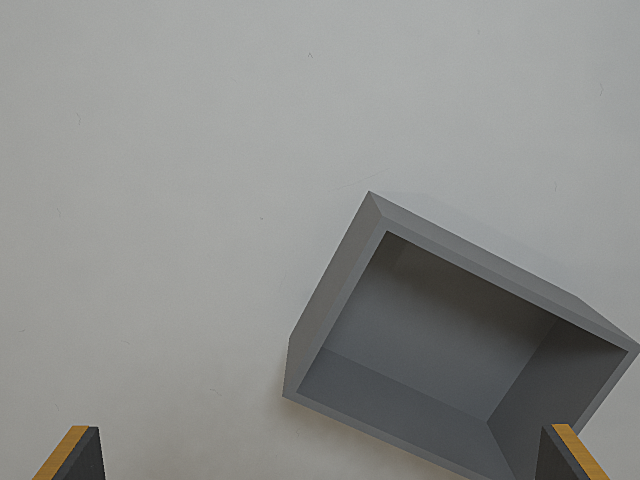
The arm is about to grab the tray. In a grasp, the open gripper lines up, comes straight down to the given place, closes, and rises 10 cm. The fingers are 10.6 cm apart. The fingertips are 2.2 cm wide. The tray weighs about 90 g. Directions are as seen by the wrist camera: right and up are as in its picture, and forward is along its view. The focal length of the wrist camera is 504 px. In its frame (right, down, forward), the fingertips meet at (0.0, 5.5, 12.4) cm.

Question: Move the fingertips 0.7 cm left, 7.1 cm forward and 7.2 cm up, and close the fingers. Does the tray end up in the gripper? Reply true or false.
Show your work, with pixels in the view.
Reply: Open fingertips: (166, 197) and (440, 196)
Their height above the table: 3.2 cm
Way in: clear.
The fingers overlap it by 1.9 cm from their tips.
They only catch its edge, so the first finger pushes it aside.
Answer: false

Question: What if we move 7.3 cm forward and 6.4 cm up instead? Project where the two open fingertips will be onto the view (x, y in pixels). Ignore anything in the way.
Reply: (184, 218) and (456, 217)

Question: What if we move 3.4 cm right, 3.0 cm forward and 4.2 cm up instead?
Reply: (259, 283) and (606, 282)

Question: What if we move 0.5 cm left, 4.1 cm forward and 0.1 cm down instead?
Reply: (143, 411) and (467, 410)

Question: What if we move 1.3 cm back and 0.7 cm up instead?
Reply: (78, 457) and (561, 455)
